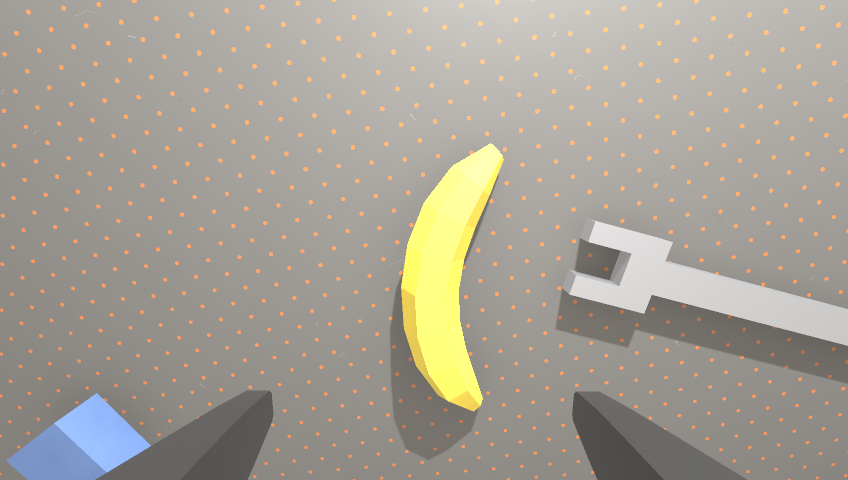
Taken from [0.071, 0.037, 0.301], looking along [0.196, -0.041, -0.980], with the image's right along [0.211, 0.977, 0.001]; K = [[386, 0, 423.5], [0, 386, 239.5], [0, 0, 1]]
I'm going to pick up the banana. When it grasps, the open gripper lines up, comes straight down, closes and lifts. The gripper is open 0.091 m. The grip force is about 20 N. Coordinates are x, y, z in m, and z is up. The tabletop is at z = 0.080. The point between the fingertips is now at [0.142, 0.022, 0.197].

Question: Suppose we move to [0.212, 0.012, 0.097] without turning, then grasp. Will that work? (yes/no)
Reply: no
